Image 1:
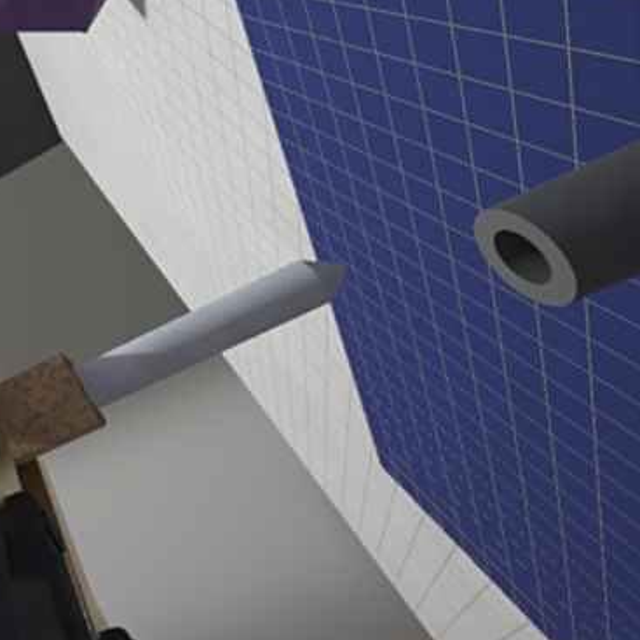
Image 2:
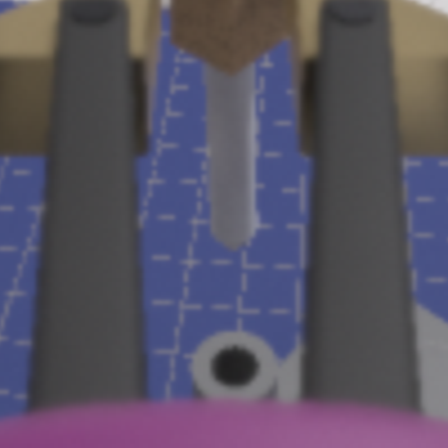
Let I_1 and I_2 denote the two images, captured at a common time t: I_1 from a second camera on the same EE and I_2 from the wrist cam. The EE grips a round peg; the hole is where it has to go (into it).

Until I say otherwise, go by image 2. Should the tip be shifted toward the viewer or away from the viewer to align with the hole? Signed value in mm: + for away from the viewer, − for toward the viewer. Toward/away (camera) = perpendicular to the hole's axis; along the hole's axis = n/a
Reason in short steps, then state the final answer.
Image 2: tip at (234, 247), hole at (234, 366)
Image 1: tip at (343, 266), hole at (521, 257)
Let g be the gap along the axis, d the offset away from image 2's camera, and s the offset to the right in image 2
s ≈ -0.2 mm
In image 2 it looks 16.7 mm out along the axis: 0.62 g + 0.79 d = 16.7
In image 1 it looks 14.7 mm out along the axis: 0.9 g + 0.31 d - 0.3 s = 14.7
Solving: g = 12.3 mm, d = 11.5 mm
Final answer: -11.5
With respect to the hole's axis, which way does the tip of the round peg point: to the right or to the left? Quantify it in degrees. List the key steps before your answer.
Tip at (234, 247)
30 mm back along its center line: (230, 91)
If it were straight, that would be at (234, 91)
The difference has a component of 4.8 px to the left
At about 7.16 px/mm, that's 4.8 / 7.16 = 0.7 mm
Its rear end leans asin(0.7 / 30) = 1° that way, so its tip points to the right
Final answer: right, 1°
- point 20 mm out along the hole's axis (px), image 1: (339, 335)
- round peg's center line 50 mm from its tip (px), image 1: (17, 421)
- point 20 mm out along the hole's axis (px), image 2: (235, 270)
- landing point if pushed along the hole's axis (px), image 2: (233, 303)
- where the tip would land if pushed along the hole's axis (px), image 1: (441, 222)
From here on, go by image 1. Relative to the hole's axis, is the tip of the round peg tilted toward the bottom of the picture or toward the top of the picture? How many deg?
up, 1°
